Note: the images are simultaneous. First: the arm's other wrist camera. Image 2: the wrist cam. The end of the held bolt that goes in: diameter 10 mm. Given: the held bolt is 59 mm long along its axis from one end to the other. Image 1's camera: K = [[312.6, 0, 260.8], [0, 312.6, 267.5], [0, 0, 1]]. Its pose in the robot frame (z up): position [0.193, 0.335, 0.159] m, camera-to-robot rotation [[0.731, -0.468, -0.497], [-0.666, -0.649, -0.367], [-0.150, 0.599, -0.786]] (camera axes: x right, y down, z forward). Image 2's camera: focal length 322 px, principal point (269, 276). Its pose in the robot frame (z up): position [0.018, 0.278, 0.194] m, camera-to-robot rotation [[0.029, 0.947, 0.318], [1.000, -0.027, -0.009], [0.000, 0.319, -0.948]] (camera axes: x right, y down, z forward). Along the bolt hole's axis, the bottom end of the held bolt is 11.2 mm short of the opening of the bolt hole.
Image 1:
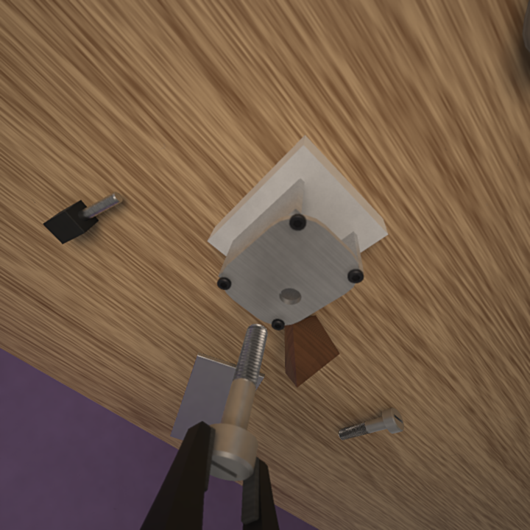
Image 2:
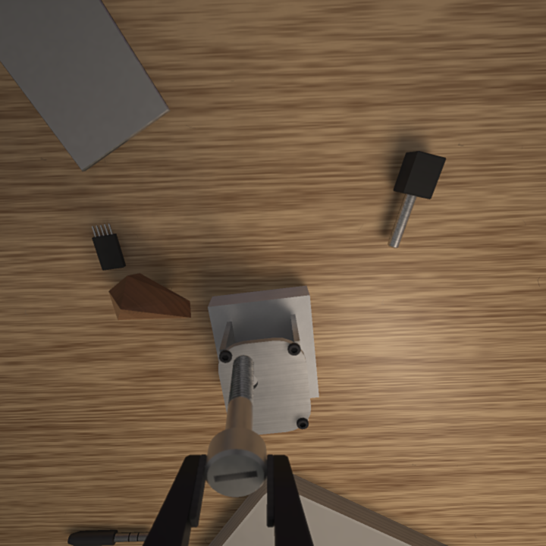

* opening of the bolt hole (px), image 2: (248, 382)
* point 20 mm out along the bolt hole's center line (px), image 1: (286, 329)
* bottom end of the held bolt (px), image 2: (243, 363)
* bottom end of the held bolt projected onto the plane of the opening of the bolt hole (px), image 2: (245, 350)
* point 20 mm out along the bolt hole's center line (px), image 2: (245, 409)
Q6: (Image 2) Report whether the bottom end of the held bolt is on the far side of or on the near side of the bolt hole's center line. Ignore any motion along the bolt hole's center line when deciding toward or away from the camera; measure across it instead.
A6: near side
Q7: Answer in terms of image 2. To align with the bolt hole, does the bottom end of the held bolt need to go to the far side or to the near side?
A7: far side
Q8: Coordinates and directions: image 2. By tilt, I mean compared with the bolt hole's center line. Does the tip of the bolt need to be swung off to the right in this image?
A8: Yes.
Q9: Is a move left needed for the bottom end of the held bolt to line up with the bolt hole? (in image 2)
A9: no
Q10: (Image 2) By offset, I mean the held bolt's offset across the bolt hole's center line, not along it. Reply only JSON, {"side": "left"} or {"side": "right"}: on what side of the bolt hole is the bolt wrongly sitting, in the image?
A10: {"side": "left"}
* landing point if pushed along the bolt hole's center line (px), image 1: (261, 313)
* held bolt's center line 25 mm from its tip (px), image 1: (246, 376)
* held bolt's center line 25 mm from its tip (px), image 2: (240, 399)
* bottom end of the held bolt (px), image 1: (257, 330)
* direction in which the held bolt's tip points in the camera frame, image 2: [-0.04, -0.32, 0.95]
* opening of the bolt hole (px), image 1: (290, 296)
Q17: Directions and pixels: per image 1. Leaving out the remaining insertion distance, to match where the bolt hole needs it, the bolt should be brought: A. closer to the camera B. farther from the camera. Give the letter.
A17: A
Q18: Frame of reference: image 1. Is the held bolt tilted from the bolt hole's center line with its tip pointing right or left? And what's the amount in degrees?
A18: 2° right
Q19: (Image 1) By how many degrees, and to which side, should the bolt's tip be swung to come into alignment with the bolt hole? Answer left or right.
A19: 2 degrees, left
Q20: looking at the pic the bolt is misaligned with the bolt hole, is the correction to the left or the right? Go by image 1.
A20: to the right
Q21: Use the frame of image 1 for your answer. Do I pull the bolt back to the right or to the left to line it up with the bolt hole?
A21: right
